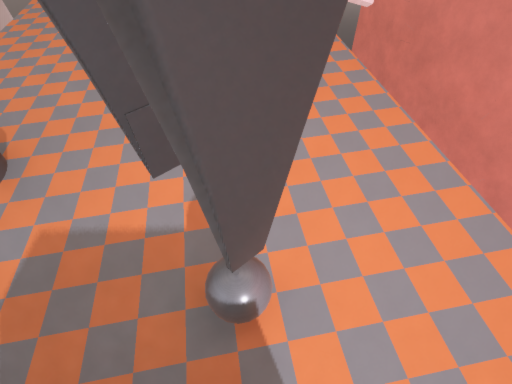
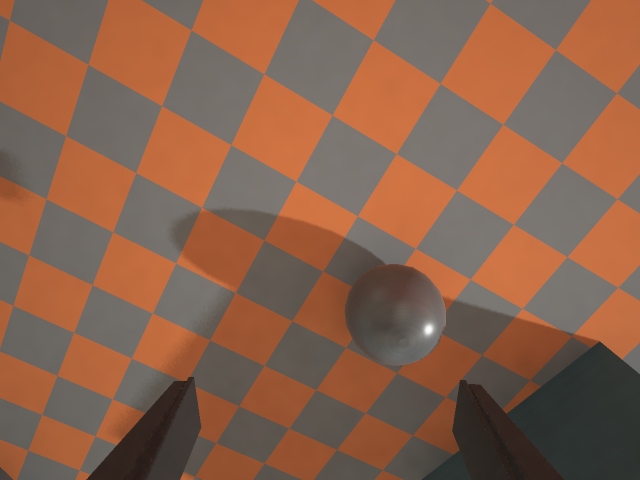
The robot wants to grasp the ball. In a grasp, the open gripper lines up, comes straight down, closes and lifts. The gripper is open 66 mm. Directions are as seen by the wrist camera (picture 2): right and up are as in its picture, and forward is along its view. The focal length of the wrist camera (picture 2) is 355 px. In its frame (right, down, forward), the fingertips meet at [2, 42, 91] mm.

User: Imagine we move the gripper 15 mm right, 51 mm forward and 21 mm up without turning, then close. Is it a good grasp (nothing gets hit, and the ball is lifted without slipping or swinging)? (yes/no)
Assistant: yes

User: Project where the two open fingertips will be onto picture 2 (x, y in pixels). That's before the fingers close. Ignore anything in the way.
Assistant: [280, 292] and [444, 293]

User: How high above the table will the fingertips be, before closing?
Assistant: 9 mm
